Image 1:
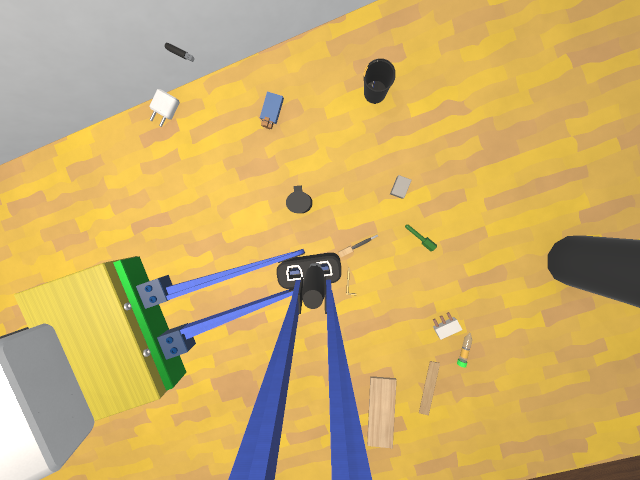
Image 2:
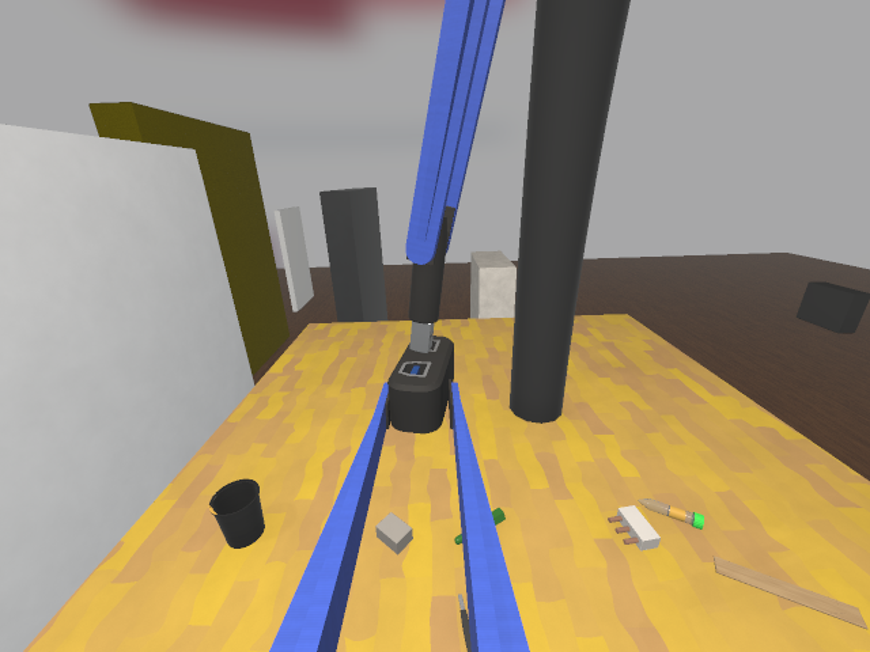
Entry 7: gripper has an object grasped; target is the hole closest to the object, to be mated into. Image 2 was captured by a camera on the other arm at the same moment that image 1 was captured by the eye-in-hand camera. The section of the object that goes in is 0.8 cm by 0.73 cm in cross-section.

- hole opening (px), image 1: (323, 268)
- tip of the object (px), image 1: (315, 268)
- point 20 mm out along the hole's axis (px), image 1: (320, 275)
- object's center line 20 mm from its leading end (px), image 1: (314, 278)
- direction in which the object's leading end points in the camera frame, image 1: [0.01, -0.19, 0.98]
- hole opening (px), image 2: (425, 345)
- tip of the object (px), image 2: (420, 348)
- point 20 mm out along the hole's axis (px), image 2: (424, 297)
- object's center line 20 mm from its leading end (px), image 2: (425, 298)
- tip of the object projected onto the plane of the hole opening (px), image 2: (420, 350)
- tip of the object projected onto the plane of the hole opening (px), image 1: (315, 268)
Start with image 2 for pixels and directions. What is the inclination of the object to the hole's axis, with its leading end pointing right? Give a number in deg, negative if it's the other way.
-7
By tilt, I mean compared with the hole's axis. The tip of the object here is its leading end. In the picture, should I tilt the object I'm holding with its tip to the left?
No
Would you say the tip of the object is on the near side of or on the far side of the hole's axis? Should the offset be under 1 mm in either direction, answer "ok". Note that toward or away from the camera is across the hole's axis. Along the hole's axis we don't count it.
near side
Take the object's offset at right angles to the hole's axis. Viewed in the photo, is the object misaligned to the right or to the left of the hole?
Left
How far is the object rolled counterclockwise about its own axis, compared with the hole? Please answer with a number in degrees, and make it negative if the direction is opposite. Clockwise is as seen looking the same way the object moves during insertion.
-1
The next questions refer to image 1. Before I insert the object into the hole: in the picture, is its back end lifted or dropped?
Dropped
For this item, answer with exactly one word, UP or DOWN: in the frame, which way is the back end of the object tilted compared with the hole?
DOWN
